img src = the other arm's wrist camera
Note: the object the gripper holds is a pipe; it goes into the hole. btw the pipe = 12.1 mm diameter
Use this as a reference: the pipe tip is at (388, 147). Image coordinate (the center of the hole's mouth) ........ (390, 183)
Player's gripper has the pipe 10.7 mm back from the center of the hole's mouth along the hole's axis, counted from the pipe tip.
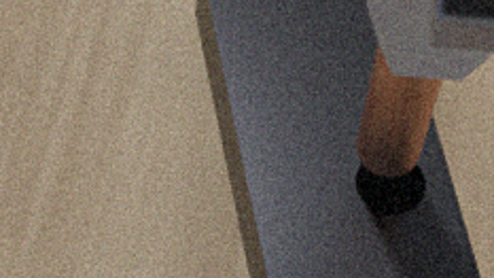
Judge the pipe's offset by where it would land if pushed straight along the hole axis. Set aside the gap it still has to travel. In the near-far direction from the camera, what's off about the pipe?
It's too far from the camera.
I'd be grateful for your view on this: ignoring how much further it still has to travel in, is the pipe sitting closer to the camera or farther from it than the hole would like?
farther
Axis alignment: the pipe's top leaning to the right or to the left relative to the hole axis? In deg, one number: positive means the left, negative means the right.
0
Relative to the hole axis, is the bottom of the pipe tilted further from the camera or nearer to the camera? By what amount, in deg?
further, 1°
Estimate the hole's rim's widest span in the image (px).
71 px
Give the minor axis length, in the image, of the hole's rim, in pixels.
63 px
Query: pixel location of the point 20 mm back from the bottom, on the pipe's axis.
(401, 95)
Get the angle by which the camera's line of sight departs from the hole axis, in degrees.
28°
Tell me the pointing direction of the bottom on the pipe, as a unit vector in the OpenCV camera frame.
[-0.08, 0.54, 0.84]
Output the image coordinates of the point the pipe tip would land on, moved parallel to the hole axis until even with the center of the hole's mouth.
(381, 173)
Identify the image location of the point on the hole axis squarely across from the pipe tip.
(397, 156)
